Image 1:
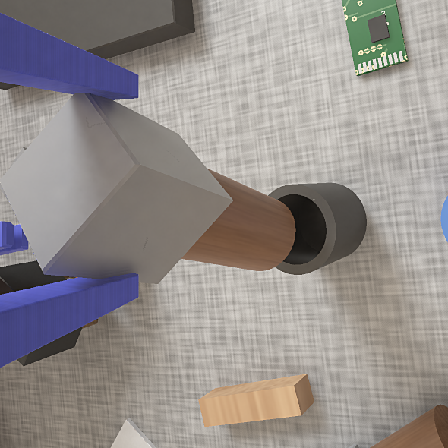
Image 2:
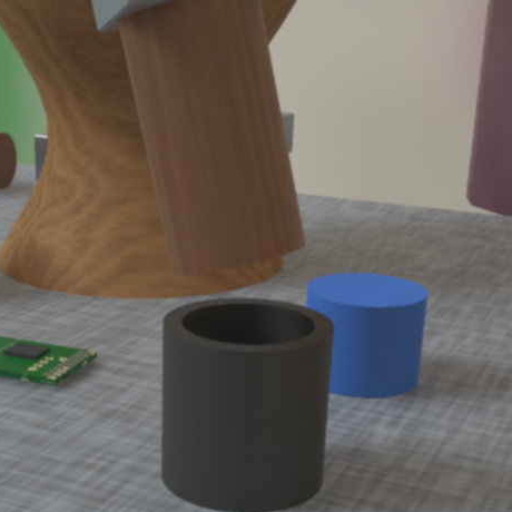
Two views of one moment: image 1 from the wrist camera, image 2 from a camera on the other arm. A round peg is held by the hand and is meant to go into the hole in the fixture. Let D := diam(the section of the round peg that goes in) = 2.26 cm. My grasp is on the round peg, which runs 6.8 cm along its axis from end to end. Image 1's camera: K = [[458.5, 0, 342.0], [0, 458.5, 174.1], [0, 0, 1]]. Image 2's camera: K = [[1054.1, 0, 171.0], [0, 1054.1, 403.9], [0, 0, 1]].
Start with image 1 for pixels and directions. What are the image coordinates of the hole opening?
(294, 229)

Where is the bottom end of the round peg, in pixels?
(262, 233)

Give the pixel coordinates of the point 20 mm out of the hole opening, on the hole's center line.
(261, 237)

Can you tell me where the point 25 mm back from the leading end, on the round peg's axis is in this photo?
(212, 218)

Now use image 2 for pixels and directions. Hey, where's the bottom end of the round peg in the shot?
(239, 258)

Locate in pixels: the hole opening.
(248, 322)

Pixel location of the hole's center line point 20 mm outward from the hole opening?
(253, 208)

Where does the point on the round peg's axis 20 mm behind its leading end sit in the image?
(214, 137)

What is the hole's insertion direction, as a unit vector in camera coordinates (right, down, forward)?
[-0.01, 0.92, 0.38]

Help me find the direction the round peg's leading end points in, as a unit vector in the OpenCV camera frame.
[0.21, 0.95, 0.23]

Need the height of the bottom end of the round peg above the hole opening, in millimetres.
12.5

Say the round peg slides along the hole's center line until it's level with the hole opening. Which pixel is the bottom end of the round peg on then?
(236, 329)

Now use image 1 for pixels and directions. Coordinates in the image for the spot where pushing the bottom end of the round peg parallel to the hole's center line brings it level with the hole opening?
(283, 229)

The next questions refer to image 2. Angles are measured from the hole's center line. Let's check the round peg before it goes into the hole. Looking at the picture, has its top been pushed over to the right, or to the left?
Left

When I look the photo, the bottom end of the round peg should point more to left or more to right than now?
left

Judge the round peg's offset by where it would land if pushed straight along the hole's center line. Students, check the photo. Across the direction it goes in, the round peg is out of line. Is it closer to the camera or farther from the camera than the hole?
Closer

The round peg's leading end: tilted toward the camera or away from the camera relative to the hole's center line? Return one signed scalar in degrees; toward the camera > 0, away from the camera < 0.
7.9

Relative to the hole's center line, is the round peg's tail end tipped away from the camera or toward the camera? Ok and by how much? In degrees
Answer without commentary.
7.9 degrees away

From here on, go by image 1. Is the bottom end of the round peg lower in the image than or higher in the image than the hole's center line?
Higher

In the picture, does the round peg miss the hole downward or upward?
It misses upward in the picture.
